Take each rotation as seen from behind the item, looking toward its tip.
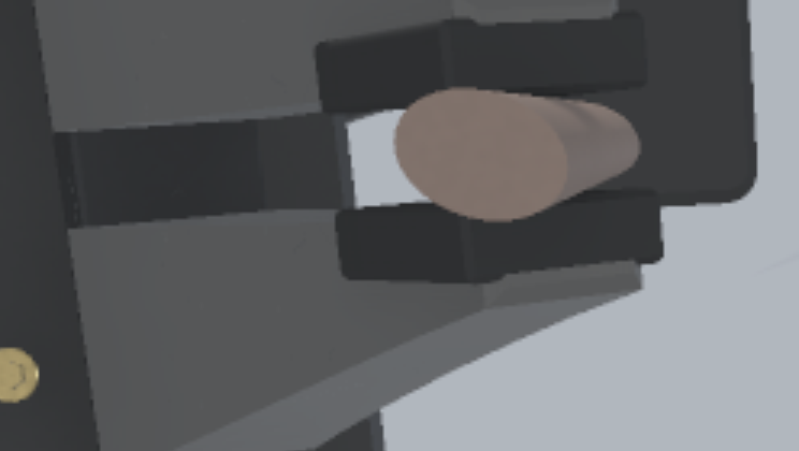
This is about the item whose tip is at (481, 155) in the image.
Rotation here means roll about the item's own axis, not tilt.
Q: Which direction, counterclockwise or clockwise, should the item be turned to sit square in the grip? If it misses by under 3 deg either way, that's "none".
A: clockwise

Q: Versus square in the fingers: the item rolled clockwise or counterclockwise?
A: counterclockwise
